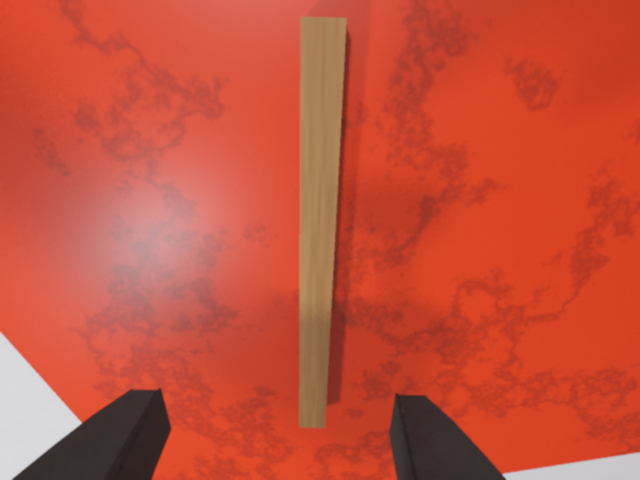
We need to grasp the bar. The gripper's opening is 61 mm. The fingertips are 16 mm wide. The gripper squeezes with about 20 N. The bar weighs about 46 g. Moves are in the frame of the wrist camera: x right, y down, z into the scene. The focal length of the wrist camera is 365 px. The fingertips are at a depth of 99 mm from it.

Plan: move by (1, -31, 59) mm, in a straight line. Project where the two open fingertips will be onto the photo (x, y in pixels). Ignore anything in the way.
(225, 275) and (366, 278)

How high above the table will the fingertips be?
50 mm

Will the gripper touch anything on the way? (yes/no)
no
